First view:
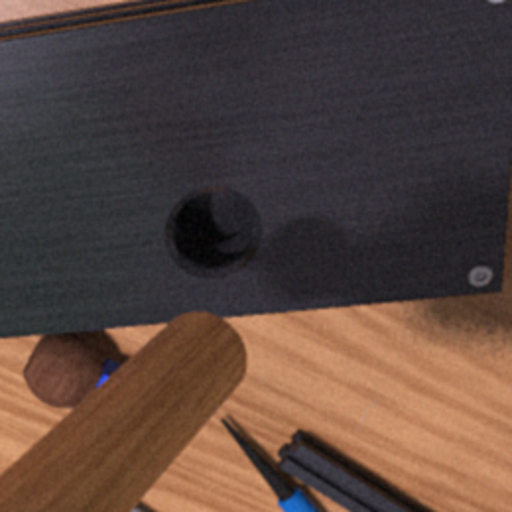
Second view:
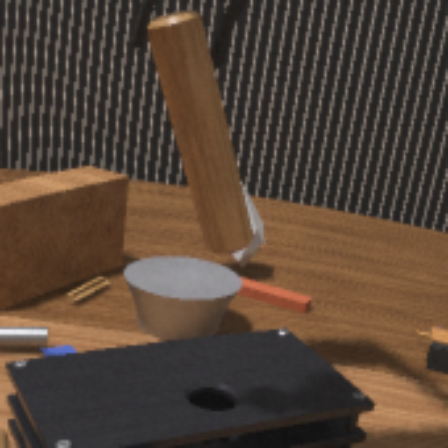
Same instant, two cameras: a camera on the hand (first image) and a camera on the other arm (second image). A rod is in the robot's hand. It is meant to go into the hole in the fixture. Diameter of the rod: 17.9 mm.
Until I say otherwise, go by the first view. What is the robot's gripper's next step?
Swing the rod's back end 21° right and 3° away from the camera, pivoting on its tip. Move the rod 2 mm right and 1 mm towards the camera. Then slide it straight in.
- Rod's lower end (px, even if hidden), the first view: (206, 352)
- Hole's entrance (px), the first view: (212, 234)
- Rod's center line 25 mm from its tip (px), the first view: (153, 405)
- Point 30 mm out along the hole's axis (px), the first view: (213, 279)
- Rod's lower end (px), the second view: (230, 245)
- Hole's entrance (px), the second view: (212, 395)
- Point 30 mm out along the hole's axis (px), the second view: (222, 328)
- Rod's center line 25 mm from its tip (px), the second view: (215, 183)
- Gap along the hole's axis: 64 mm
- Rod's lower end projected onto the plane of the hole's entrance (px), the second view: (209, 397)
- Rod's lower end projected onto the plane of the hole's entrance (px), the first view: (205, 238)
